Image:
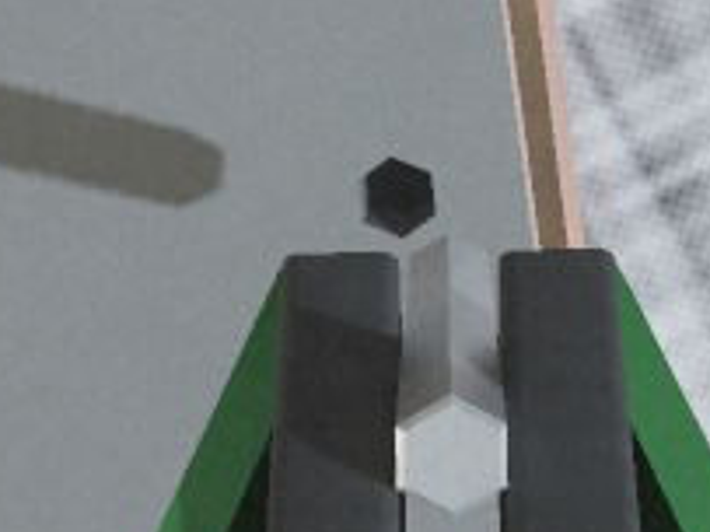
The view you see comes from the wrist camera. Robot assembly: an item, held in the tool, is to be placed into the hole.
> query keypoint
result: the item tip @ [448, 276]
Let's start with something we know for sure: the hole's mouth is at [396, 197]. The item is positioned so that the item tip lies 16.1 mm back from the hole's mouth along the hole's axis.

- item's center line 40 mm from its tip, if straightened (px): [417, 530]
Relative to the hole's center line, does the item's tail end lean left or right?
right
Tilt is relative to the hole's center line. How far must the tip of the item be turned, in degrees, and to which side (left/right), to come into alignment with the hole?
2 degrees, right
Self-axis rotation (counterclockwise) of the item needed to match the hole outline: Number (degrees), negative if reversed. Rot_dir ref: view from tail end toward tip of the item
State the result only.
7
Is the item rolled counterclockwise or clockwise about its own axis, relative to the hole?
clockwise
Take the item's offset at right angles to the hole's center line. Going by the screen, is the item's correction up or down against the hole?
The correction is up on the screen.
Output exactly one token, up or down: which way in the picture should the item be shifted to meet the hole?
up
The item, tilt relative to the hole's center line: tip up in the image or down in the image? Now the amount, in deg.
down, 6°
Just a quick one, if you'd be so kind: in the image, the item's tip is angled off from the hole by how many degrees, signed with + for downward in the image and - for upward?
+6°
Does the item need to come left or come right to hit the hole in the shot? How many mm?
Left, 4 mm
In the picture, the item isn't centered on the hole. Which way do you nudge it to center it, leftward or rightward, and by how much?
Leftward, 4 mm
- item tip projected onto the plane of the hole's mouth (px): [457, 210]
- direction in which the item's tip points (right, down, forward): [0.00, -0.16, 0.99]
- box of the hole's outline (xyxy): [357, 158, 435, 237]
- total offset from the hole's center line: 0.4 cm
